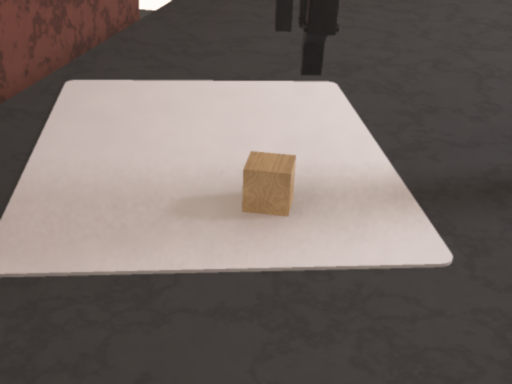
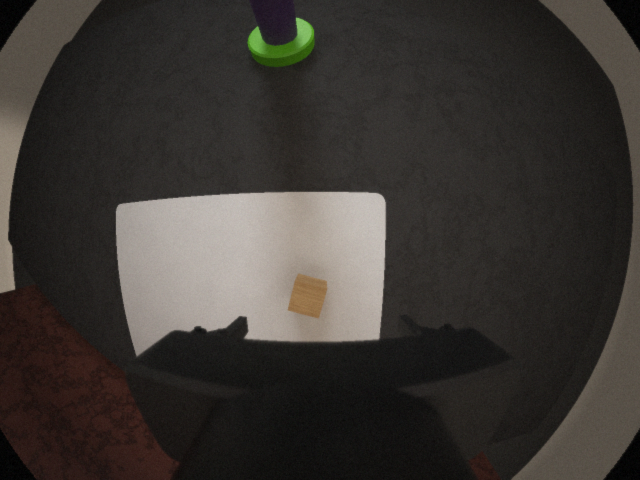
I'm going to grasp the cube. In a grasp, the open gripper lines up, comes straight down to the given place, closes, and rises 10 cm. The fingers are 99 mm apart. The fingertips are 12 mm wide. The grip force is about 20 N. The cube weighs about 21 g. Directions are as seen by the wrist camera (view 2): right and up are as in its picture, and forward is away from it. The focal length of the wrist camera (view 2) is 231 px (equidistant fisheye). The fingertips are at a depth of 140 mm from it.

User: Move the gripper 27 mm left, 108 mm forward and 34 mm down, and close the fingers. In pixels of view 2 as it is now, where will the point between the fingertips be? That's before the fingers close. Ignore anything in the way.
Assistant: (297, 319)

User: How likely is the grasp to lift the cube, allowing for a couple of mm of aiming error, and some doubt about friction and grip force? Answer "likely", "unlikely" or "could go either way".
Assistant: unlikely

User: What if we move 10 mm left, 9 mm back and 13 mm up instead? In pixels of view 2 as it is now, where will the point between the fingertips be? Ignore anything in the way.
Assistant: (306, 311)

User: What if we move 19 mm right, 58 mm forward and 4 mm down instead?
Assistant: (343, 306)

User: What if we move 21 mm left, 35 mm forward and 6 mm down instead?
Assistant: (295, 317)

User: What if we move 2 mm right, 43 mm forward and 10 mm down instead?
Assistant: (324, 318)

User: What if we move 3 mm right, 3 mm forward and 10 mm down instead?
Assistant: (327, 339)

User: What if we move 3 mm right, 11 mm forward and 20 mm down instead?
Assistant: (326, 346)

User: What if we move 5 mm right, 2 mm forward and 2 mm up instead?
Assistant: (330, 322)

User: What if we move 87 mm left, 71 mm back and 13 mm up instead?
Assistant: (124, 337)
